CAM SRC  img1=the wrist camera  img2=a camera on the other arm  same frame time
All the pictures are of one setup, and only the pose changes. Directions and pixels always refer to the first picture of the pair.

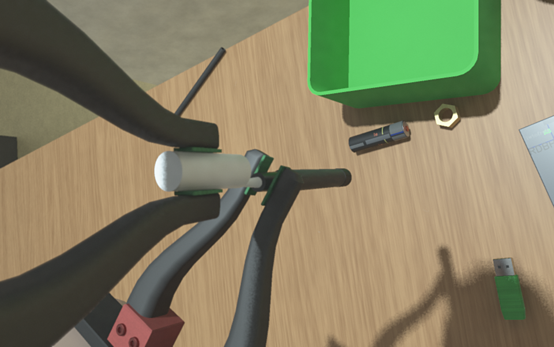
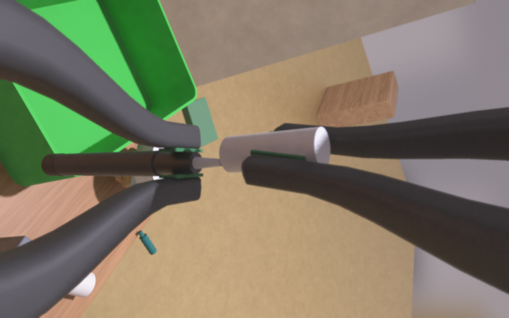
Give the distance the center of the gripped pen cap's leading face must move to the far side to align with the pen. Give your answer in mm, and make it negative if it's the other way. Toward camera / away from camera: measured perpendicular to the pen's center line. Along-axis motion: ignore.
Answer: -0.4
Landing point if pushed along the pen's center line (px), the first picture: (239, 171)

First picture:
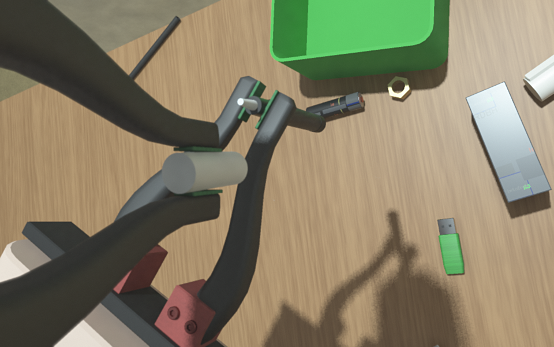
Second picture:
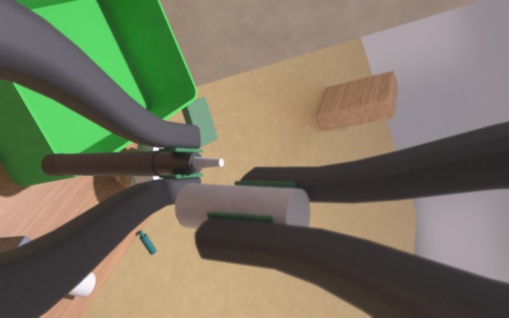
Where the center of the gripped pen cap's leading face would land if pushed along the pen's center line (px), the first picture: (239, 168)

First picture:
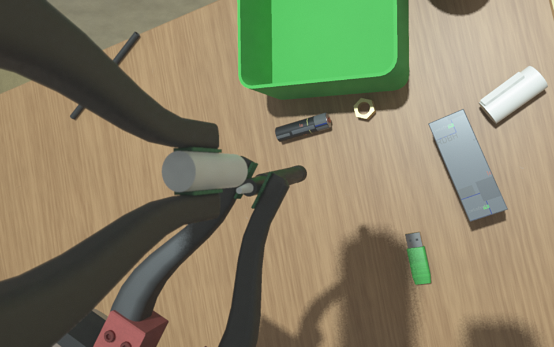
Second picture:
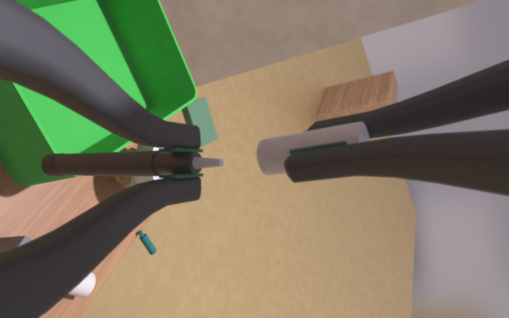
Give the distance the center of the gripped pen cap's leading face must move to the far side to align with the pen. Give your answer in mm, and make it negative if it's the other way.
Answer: +4.0
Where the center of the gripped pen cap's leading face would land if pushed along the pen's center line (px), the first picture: (244, 168)

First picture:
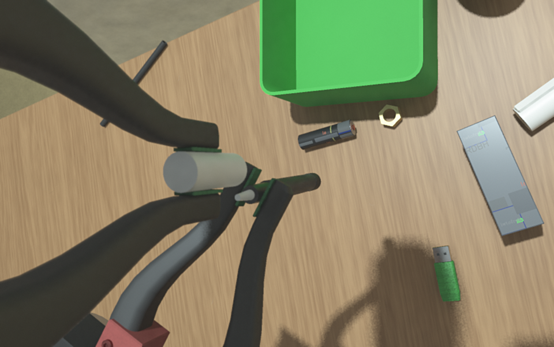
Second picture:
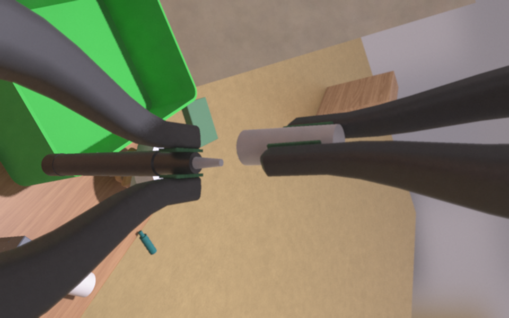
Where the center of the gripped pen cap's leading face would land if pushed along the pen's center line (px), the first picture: (236, 169)

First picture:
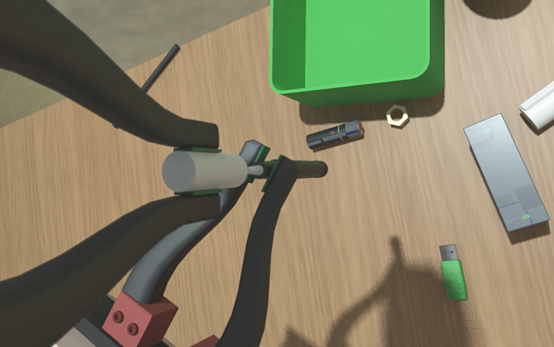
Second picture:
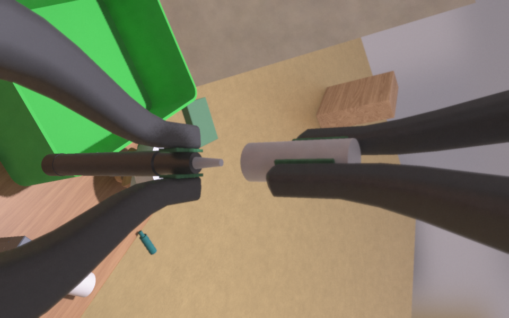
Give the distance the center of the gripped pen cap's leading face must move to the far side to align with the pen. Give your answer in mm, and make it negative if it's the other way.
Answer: 0.0
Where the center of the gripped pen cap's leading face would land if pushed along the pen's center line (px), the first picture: (247, 170)

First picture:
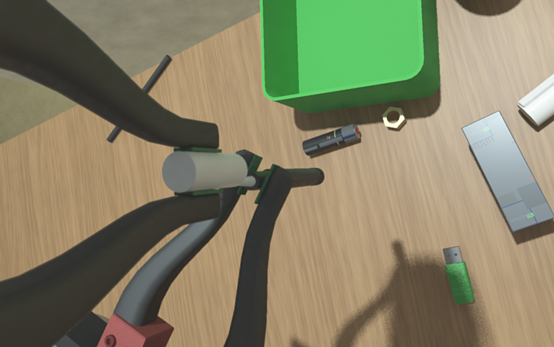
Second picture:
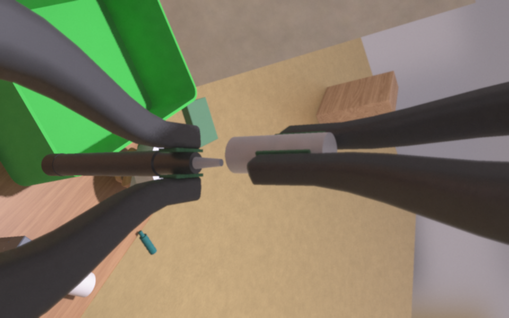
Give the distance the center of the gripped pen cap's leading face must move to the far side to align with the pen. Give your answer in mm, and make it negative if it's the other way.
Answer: -0.3
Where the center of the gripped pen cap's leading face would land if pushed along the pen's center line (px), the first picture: (236, 170)
